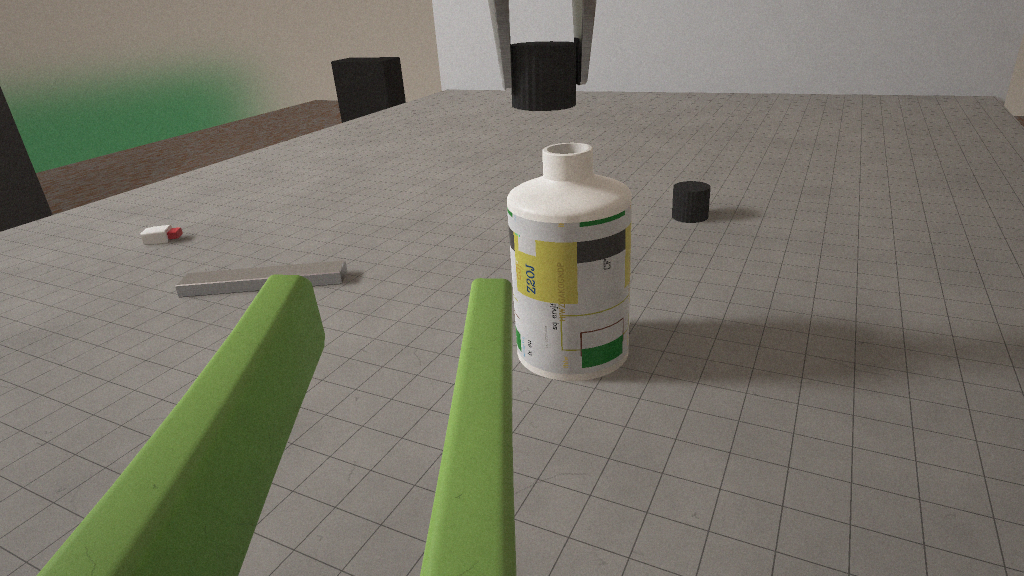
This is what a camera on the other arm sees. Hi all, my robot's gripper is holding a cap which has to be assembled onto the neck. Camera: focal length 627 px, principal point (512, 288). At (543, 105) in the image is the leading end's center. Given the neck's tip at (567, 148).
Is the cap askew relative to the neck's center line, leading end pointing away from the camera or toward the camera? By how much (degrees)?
0°

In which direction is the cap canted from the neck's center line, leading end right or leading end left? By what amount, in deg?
Left, 2°

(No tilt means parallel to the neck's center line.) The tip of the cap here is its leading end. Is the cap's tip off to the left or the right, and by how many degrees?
The left, 2°

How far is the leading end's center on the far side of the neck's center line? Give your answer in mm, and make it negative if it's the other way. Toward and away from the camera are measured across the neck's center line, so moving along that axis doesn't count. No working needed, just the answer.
-2.3

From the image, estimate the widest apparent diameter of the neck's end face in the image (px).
49 px

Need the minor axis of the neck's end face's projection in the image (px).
12 px

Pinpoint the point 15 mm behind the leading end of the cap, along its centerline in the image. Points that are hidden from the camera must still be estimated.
(543, 69)

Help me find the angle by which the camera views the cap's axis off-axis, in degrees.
80°

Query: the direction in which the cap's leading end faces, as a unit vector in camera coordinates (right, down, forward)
[0.03, 0.90, 0.43]

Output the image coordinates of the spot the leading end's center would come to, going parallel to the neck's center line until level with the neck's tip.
(545, 150)

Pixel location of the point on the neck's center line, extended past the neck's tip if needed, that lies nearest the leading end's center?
(566, 103)
